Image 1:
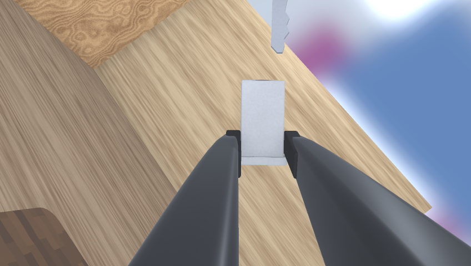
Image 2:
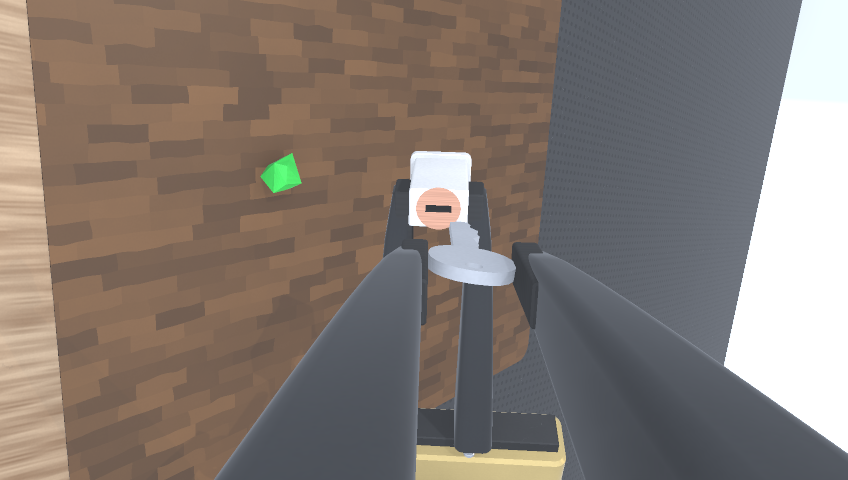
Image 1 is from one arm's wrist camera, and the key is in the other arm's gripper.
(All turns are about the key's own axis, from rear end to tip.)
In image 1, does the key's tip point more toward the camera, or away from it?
Toward
